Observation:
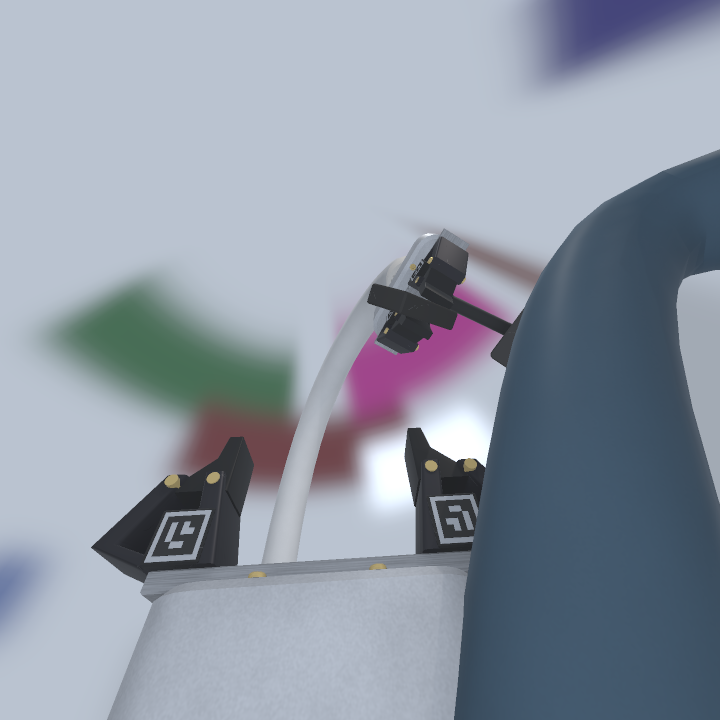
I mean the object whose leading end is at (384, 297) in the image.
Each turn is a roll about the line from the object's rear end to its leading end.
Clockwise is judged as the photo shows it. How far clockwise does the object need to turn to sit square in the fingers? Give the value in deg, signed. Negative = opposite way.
+18

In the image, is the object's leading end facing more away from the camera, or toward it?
Toward
